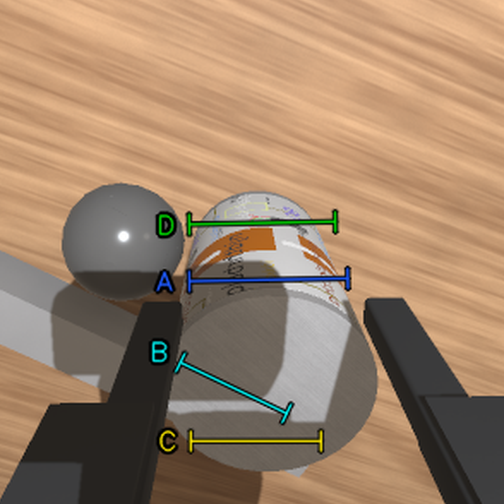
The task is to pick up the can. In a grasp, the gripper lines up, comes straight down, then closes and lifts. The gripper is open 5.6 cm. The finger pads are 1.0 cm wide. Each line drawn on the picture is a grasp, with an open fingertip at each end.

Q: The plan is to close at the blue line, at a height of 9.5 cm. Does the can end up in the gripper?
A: No
